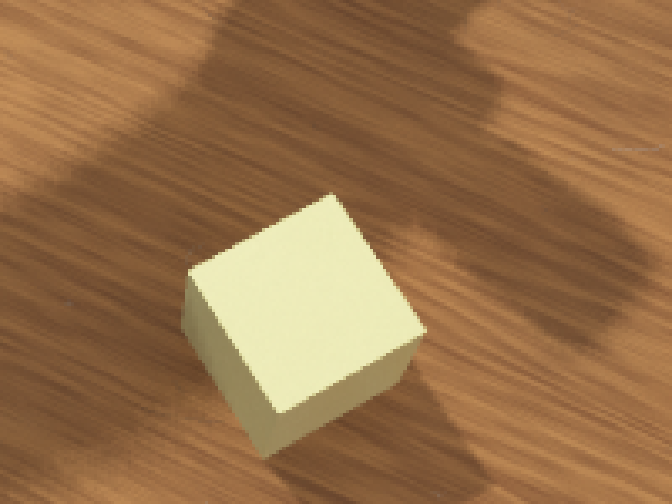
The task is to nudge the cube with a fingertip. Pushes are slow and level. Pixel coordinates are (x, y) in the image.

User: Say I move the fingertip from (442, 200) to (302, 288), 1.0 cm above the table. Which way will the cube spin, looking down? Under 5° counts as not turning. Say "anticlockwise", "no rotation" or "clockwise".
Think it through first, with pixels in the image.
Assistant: In the image, it goes mostly left.
The center of mass is at (297, 329). Projected to the push's height, it's at (292, 344).
The push's line passes above the center of mass.
Pushing left, above the center of mass, turns it counterclockwise.
Answer: anticlockwise
